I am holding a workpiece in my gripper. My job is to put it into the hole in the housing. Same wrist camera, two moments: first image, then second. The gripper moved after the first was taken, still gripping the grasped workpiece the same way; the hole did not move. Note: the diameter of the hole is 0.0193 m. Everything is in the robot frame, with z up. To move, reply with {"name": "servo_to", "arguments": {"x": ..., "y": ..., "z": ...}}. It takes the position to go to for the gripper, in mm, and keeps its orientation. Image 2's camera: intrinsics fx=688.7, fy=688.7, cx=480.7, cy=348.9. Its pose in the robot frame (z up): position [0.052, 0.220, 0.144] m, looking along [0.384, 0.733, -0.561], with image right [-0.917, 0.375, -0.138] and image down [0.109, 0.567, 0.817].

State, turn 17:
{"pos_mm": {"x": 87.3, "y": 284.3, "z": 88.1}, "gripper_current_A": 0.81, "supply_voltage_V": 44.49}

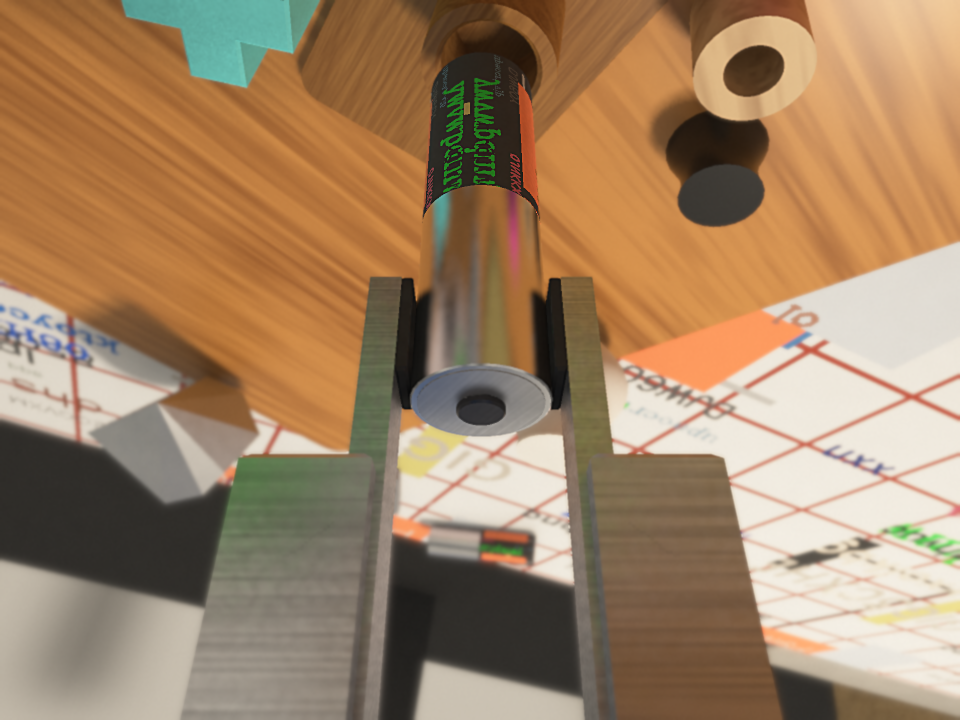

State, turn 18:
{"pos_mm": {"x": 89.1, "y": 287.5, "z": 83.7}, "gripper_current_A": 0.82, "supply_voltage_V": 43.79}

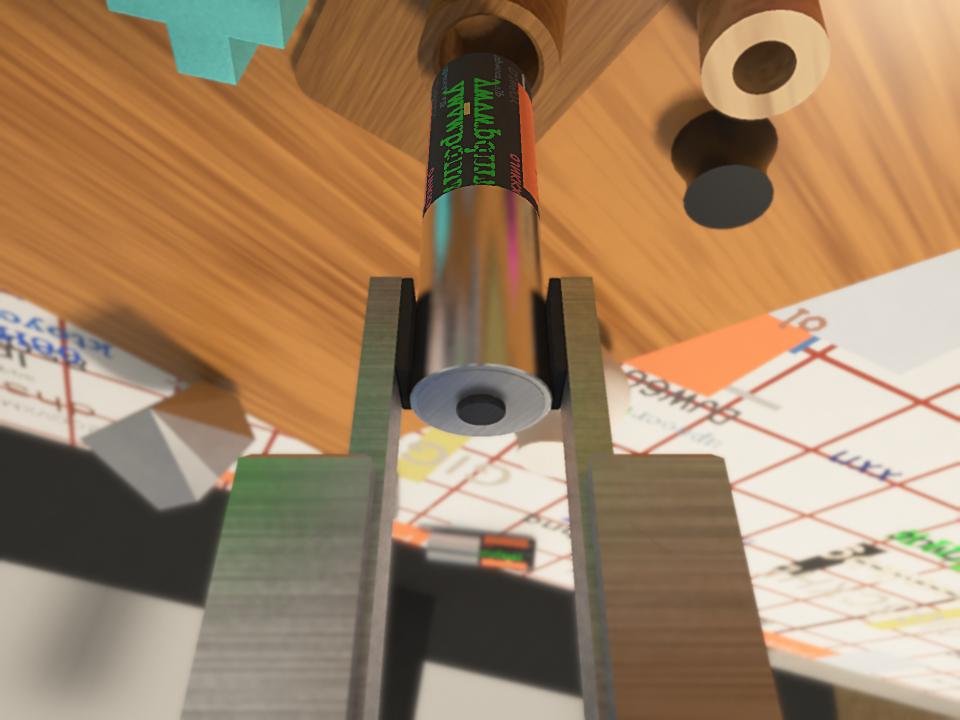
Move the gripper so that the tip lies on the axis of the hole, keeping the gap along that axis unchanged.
{"name": "servo_to", "arguments": {"x": 89.1, "y": 287.5, "z": 83.7}}
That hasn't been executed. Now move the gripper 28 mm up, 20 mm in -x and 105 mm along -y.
{"name": "servo_to", "arguments": {"x": 69.1, "y": 182.5, "z": 111.7}}
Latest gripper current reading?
0.82 A
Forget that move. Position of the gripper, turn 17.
{"x": 87.3, "y": 284.3, "z": 88.1}
